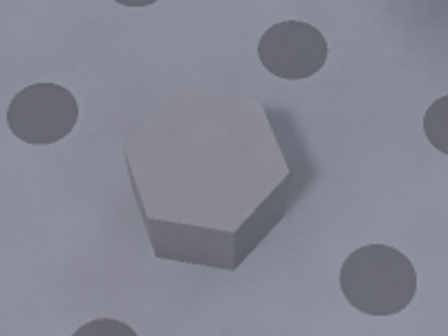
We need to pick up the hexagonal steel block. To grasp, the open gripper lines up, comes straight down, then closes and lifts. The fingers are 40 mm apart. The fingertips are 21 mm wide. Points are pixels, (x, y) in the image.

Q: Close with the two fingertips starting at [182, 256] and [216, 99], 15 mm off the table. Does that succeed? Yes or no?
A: Yes
